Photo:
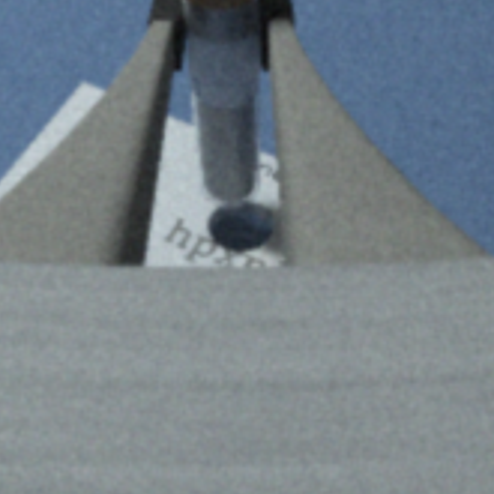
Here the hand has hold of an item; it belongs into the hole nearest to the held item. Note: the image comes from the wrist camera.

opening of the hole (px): (241, 224)
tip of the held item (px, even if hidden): (229, 184)
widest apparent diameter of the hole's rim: 65 px
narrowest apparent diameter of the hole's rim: 52 px
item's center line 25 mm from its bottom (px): (227, 121)
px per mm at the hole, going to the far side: 3.6
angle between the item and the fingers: 57 degrees
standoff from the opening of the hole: 13.0 mm
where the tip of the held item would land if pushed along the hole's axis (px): (231, 219)
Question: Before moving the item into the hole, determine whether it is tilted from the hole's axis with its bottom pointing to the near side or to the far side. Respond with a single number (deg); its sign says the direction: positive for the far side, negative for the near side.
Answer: 7
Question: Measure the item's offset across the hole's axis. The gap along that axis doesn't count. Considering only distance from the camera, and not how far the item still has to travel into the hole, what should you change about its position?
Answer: Move it closer to the camera
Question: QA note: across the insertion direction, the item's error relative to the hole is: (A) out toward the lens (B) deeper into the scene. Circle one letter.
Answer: B
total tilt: 7 degrees
